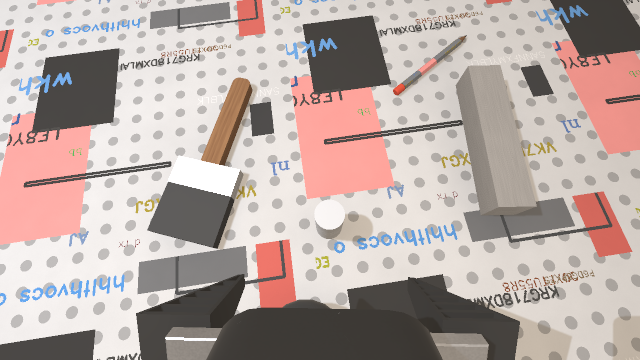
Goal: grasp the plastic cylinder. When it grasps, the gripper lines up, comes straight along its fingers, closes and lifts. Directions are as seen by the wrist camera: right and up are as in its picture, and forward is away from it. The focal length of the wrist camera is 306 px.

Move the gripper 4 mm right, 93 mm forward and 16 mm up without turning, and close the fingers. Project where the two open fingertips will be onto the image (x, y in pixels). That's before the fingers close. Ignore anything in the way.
(279, 220) and (378, 222)

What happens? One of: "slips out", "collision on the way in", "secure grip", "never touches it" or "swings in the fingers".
secure grip

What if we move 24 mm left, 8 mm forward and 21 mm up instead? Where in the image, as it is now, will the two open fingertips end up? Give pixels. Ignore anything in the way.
(200, 232) and (353, 234)

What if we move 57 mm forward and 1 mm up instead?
(266, 251) and (383, 253)

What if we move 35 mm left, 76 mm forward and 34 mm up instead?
(223, 199) and (329, 200)

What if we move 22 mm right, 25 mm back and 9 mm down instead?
(285, 325) and (484, 329)
